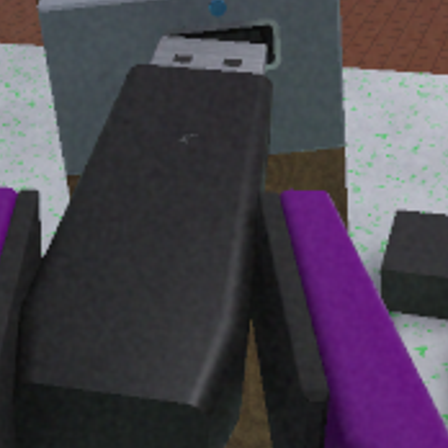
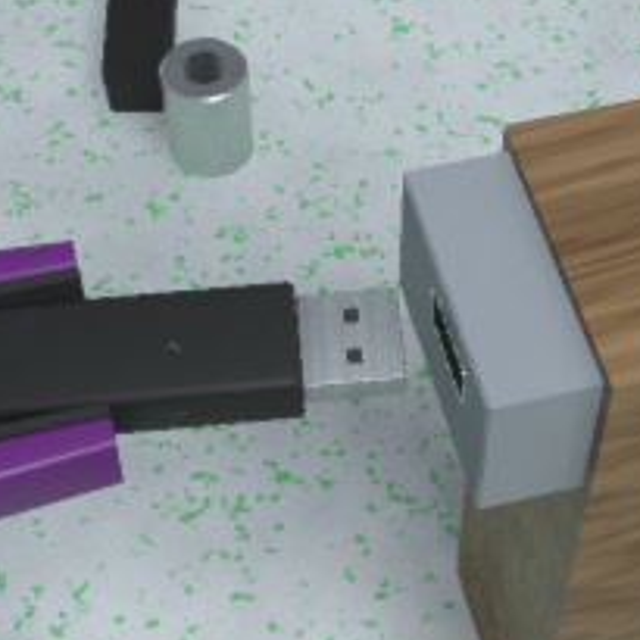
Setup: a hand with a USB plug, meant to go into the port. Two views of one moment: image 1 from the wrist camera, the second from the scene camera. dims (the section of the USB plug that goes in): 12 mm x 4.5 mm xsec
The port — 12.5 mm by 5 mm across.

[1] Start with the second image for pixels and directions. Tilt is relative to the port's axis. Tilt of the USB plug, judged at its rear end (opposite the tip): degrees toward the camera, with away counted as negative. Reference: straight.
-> -8°

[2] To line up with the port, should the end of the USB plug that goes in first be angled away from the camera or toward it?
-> away

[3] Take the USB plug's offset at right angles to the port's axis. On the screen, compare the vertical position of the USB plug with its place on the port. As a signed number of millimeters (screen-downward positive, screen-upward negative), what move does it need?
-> +1.7 mm

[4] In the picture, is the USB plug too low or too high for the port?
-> It's too high in the picture.

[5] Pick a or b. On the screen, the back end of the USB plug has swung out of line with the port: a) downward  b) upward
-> b

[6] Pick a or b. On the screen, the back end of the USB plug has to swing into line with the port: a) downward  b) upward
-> a
